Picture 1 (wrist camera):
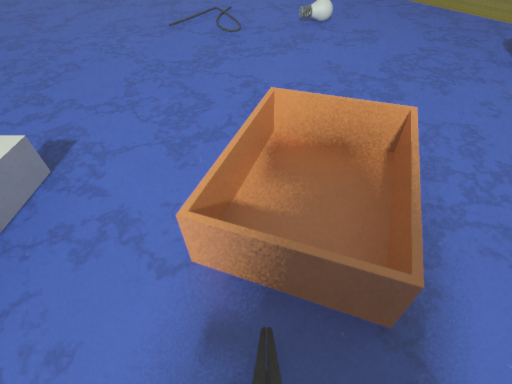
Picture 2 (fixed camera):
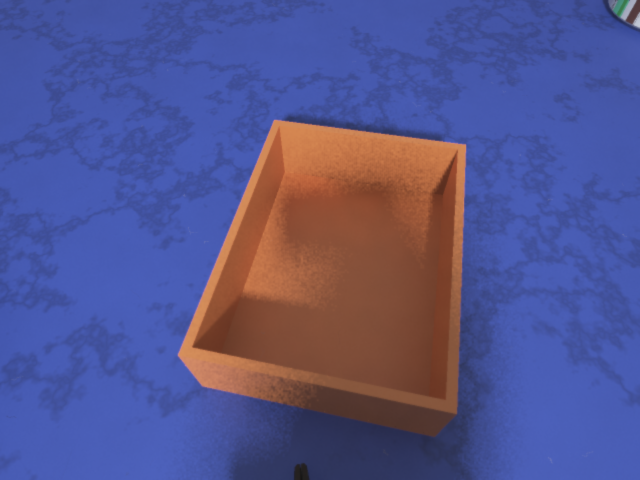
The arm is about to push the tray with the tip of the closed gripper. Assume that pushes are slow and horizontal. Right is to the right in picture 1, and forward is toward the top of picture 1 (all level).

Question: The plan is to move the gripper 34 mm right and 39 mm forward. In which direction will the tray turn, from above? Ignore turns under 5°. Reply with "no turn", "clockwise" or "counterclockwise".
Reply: counterclockwise

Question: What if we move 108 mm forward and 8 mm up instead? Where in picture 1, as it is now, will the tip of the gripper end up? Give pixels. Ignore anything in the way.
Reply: [262, 158]
